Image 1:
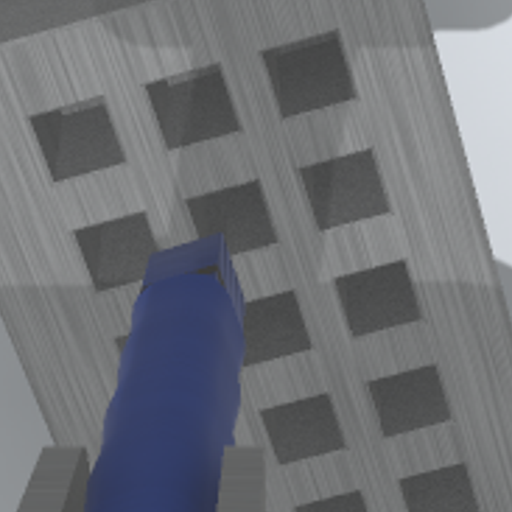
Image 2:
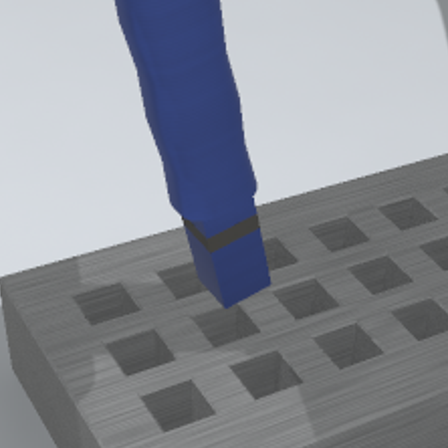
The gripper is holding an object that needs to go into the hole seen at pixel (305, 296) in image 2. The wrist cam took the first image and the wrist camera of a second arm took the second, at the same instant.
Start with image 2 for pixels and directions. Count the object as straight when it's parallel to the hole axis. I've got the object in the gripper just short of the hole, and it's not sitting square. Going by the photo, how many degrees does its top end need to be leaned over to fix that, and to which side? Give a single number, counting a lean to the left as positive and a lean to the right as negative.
-11°
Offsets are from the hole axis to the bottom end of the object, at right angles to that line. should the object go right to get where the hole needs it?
yes
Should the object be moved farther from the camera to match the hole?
Yes
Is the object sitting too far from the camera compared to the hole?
No
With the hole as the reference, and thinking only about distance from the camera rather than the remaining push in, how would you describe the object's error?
Closer to the camera than the target
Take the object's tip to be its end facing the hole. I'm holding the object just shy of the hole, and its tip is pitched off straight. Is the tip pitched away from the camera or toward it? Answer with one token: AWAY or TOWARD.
AWAY
